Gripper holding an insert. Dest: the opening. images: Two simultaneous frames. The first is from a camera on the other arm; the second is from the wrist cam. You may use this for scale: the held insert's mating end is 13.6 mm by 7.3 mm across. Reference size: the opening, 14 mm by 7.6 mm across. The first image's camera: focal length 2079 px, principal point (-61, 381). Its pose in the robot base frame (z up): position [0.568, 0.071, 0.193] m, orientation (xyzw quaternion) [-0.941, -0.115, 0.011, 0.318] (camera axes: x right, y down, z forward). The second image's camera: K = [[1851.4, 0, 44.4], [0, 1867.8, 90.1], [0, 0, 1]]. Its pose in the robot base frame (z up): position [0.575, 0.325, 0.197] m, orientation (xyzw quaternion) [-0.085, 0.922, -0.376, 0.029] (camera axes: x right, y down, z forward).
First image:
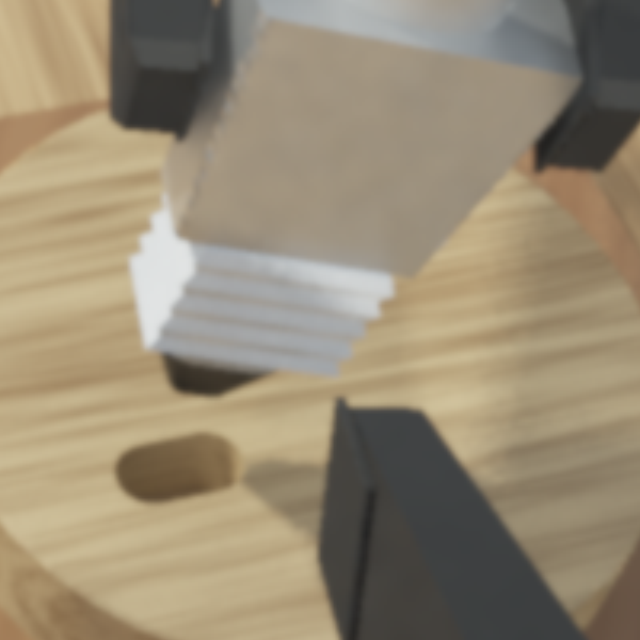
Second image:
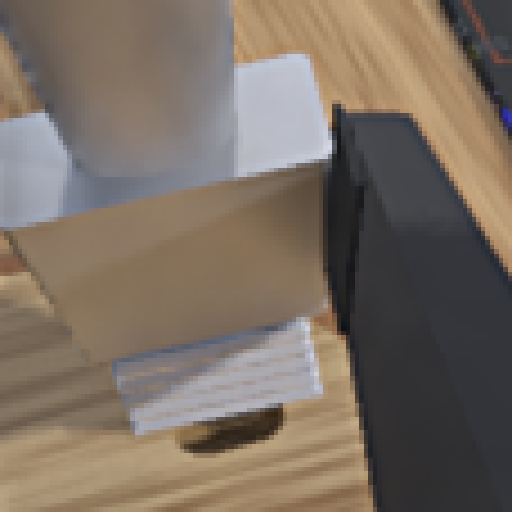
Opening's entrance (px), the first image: (179, 467)
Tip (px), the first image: (195, 383)
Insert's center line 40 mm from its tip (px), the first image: (362, 95)
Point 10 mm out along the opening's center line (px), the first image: (193, 411)
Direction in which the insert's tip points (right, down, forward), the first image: [-0.28, 0.64, 0.72]
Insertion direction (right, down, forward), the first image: [-0.05, 0.60, 0.80]
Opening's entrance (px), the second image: (227, 420)
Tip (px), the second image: (231, 412)
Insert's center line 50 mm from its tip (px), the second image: (155, 145)
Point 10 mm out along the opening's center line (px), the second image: (234, 369)
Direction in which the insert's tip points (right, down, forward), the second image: [0.22, 0.62, 0.76]
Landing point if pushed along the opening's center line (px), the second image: (225, 455)
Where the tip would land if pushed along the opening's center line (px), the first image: (183, 431)
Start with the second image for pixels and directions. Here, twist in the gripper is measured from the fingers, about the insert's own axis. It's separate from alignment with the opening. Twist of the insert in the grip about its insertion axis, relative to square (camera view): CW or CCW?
CCW
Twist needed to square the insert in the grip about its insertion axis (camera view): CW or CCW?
CW
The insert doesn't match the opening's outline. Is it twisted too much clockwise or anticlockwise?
clockwise
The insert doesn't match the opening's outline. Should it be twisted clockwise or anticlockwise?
anticlockwise
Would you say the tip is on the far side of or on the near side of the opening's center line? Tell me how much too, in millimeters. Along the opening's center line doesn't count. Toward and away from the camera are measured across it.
Near side, 5 mm
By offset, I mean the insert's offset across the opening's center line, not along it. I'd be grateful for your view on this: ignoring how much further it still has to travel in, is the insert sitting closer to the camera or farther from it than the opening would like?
closer
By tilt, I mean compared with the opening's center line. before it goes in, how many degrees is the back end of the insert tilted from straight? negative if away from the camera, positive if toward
+8°
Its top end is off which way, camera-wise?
Toward the camera.
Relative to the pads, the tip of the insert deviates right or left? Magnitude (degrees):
Right, 13 degrees
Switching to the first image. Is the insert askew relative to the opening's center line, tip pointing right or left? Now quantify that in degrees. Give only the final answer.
Left, 12 degrees
